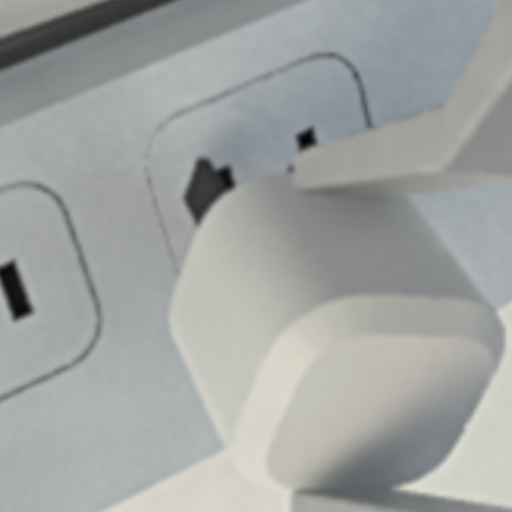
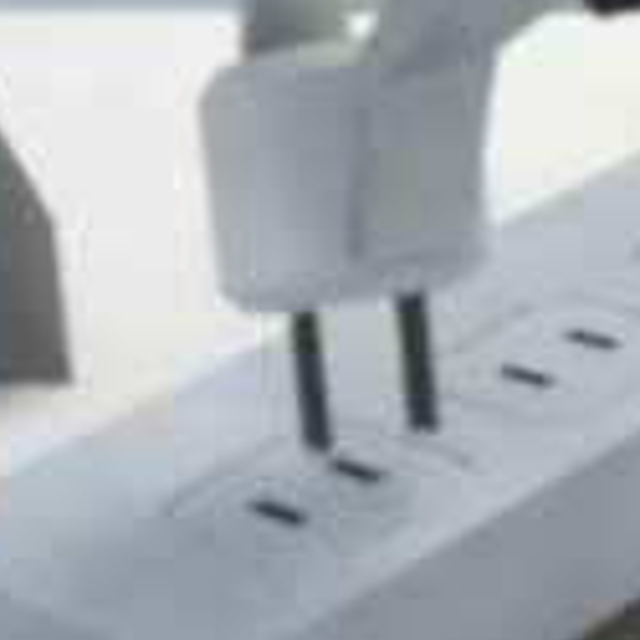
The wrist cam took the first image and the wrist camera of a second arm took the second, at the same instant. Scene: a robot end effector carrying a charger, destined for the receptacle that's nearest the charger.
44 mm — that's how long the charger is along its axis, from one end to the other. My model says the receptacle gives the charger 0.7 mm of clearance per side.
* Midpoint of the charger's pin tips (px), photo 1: (240, 181)
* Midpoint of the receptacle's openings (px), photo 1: (269, 175)
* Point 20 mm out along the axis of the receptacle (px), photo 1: (350, 212)
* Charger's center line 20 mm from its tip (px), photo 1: (298, 277)
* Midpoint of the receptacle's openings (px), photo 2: (317, 491)
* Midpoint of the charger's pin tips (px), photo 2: (371, 441)
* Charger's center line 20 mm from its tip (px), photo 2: (352, 265)
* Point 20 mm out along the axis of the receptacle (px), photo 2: (311, 330)
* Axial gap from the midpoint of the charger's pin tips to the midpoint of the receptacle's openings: 5 mm
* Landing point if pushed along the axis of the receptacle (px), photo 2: (372, 478)
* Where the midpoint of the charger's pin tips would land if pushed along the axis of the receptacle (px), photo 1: (223, 172)

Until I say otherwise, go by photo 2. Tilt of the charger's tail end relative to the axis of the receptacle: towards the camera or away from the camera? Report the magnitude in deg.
21° away

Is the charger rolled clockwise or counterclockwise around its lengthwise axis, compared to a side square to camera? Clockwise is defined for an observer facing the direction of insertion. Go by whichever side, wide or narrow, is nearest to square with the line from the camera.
Counterclockwise

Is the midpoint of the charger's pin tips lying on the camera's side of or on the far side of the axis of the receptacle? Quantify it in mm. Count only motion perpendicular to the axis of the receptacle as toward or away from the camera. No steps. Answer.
2 mm to the far side

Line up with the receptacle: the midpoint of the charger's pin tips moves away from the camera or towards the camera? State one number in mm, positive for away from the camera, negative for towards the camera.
-2

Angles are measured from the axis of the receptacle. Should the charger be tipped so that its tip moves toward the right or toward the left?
Its tip should move toward the left.

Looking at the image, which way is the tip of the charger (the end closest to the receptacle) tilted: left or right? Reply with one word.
right

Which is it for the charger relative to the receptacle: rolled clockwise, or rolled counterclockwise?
Clockwise

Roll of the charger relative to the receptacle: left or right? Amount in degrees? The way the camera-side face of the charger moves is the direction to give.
27° left
